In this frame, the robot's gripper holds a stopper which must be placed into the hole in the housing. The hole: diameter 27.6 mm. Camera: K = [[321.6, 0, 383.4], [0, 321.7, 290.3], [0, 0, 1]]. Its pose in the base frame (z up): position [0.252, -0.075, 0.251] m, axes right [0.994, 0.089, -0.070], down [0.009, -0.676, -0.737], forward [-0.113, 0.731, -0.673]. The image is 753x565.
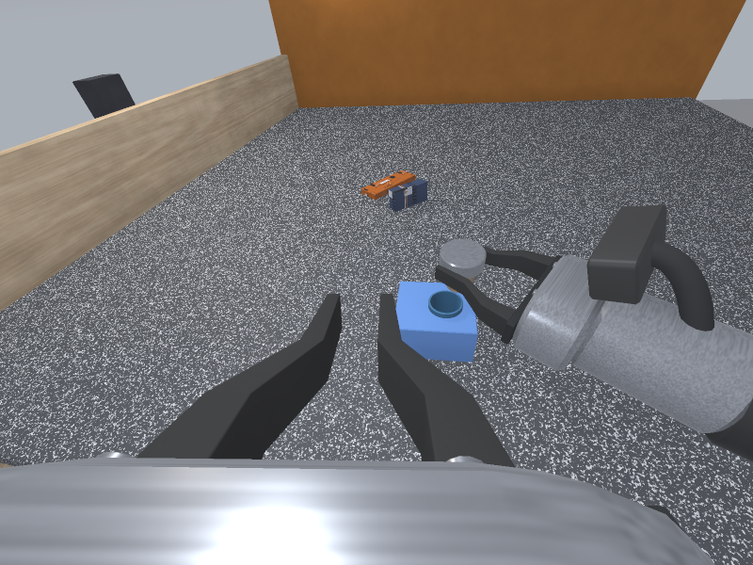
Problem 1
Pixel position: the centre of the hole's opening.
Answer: [445, 301]
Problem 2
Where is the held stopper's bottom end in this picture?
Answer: [458, 283]
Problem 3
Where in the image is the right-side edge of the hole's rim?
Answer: [461, 303]
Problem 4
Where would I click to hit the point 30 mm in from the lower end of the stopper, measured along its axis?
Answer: [462, 258]
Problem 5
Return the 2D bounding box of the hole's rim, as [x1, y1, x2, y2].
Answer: [430, 291, 461, 312]
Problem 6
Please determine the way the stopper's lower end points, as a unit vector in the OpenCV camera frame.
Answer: [0.07, 0.68, 0.73]
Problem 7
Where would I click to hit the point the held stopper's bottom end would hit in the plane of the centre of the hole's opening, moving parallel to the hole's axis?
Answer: [457, 292]
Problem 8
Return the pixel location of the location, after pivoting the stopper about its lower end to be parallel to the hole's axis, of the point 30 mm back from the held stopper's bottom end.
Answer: [461, 256]
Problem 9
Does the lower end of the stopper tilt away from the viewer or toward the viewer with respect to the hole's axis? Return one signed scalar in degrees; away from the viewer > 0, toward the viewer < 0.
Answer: 4
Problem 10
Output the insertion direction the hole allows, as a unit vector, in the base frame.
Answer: [0.00, 0.00, -1.00]
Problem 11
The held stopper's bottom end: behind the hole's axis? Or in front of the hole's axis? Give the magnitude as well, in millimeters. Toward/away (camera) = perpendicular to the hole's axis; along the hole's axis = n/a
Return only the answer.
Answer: Behind, 14 mm
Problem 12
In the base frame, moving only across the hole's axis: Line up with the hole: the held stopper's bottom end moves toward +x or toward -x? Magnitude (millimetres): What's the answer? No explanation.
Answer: -x, 12 mm
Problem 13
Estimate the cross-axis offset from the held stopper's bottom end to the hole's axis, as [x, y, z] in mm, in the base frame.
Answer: [-11.7, -13.0, 0.0]
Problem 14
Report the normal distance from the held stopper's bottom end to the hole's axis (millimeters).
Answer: 18 mm
